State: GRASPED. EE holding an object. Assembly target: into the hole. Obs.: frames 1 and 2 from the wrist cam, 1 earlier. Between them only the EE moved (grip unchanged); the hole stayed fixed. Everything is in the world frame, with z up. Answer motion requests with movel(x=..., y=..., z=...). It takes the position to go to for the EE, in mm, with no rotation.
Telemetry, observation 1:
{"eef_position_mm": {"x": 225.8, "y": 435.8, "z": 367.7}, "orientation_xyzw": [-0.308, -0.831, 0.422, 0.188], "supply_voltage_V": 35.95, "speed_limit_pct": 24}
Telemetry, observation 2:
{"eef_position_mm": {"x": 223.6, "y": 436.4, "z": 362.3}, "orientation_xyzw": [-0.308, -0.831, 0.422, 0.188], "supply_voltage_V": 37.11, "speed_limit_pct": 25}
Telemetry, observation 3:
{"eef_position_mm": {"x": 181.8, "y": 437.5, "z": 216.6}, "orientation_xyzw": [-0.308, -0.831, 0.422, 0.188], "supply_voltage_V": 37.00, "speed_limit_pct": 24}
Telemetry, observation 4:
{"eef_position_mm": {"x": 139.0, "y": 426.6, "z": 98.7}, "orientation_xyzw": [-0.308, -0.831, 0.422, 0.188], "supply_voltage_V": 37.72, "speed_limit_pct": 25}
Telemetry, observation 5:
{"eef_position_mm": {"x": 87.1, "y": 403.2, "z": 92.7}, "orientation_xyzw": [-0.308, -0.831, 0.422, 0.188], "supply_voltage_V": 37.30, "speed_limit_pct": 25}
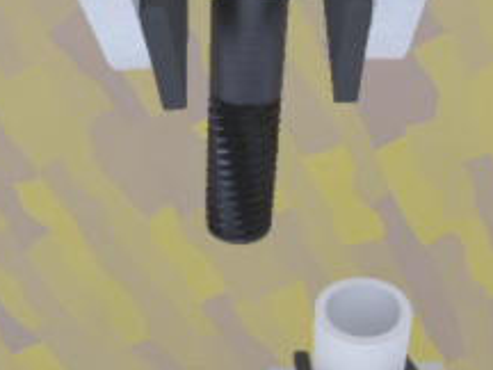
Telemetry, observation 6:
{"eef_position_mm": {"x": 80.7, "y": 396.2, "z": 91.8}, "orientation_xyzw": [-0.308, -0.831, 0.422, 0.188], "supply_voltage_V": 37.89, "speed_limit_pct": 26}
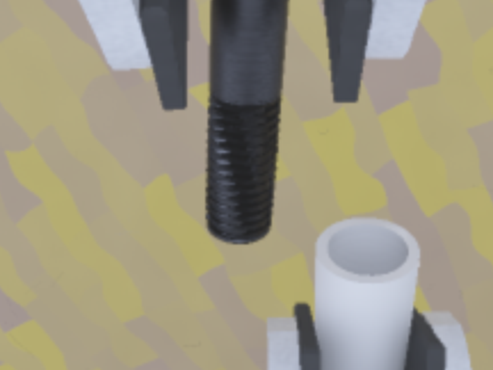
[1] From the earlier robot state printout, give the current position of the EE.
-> {"x": 80.7, "y": 396.2, "z": 91.8}

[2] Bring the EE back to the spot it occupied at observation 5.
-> movel(x=87.1, y=403.2, z=92.7)

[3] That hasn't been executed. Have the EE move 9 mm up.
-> movel(x=80.7, y=396.2, z=100.8)
